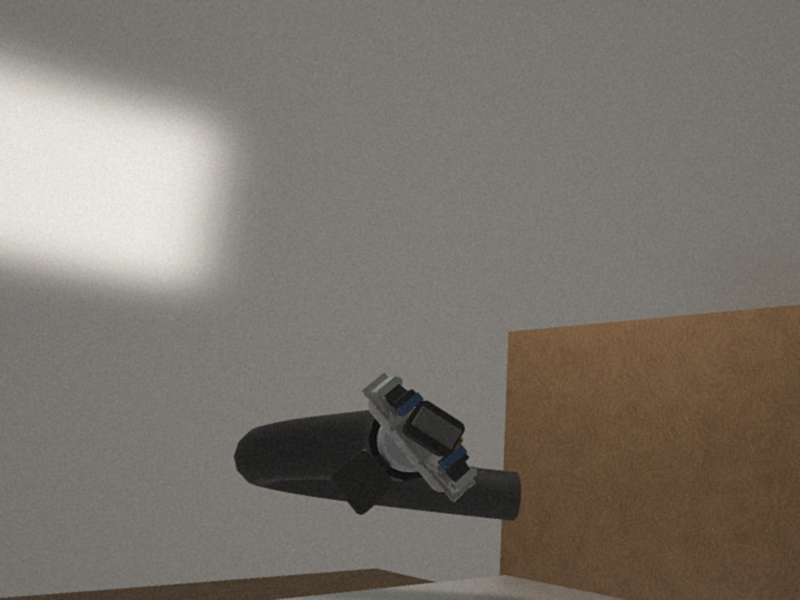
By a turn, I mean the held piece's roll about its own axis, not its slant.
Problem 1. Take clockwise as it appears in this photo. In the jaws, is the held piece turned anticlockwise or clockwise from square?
Anticlockwise

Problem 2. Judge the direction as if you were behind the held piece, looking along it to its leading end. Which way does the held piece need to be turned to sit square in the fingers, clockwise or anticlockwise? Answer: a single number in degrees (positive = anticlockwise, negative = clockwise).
18
